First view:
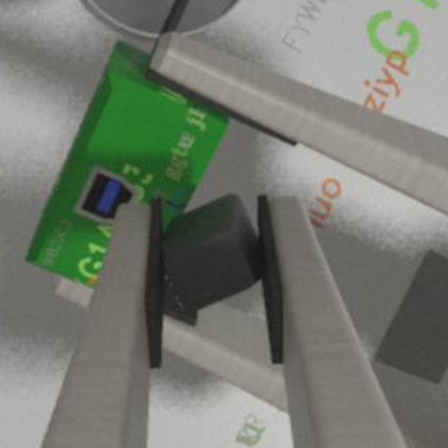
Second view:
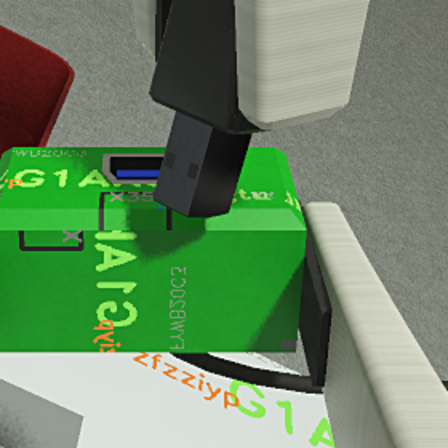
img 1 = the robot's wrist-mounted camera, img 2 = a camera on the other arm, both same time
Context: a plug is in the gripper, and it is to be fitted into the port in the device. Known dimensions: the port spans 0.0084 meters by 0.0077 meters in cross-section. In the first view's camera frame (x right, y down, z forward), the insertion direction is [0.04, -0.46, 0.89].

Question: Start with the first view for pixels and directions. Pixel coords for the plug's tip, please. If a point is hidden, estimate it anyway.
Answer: (215, 222)

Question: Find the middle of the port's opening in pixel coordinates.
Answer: (108, 198)

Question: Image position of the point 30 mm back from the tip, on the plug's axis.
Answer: (210, 258)

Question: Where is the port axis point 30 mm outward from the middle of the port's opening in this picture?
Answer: (89, 280)

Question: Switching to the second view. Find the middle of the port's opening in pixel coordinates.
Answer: (138, 168)

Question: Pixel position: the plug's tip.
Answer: (186, 205)

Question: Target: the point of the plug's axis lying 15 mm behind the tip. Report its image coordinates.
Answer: (219, 90)

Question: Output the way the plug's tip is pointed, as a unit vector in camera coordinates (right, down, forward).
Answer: [-0.24, 0.91, 0.35]

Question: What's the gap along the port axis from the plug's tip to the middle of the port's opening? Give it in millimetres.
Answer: 4 mm

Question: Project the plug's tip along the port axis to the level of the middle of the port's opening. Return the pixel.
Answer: (186, 234)

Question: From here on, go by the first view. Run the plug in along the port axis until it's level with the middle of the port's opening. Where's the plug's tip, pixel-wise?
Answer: (215, 212)

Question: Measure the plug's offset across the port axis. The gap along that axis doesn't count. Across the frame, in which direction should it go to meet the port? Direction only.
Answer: left

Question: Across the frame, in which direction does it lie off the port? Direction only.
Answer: right

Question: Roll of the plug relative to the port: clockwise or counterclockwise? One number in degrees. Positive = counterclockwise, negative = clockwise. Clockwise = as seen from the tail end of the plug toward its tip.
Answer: -40

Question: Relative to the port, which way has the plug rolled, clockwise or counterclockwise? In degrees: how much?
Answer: clockwise, 40 deg

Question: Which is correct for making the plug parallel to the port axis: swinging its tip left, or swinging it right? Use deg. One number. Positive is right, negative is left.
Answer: -3

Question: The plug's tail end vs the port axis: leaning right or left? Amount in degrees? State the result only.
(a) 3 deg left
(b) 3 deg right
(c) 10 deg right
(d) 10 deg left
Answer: a

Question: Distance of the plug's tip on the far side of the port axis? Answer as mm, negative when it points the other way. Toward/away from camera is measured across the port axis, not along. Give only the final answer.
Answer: 0

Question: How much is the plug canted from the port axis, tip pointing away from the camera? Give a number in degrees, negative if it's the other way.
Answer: 16

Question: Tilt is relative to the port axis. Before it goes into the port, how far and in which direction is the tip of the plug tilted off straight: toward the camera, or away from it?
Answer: 16° away from the camera
